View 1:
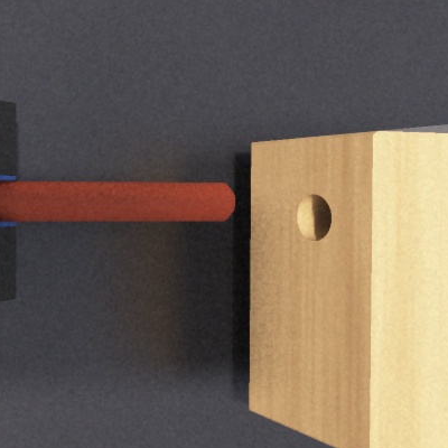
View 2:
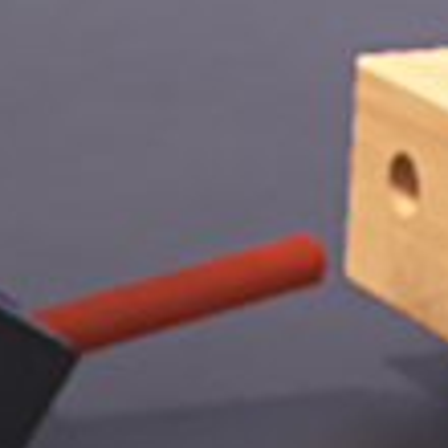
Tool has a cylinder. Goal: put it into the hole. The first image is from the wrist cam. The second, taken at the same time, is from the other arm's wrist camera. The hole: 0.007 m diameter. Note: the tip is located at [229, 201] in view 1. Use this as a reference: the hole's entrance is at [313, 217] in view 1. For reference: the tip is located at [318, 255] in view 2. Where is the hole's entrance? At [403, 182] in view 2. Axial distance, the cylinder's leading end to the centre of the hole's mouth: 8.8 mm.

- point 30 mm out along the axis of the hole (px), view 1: [135, 220]
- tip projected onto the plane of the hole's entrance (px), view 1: [275, 201]
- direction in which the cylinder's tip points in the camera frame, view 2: [0.91, -0.26, 0.31]
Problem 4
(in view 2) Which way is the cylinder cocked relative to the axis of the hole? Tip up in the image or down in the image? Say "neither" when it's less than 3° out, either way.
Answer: up
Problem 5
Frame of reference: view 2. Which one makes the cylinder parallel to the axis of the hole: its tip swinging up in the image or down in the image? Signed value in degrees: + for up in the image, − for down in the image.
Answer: -10
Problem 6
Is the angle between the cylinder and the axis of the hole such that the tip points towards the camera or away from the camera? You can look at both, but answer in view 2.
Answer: towards
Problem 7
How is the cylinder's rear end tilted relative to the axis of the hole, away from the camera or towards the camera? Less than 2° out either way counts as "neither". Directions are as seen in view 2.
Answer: away
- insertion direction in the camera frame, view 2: [0.92, -0.10, 0.37]
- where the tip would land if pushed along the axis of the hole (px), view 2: [388, 248]
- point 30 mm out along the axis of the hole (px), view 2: [155, 207]
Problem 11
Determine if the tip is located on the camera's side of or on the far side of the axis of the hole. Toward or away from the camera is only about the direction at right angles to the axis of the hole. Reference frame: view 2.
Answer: far side
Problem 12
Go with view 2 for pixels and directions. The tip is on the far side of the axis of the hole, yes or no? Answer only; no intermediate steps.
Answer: yes
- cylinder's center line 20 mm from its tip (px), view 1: [105, 201]
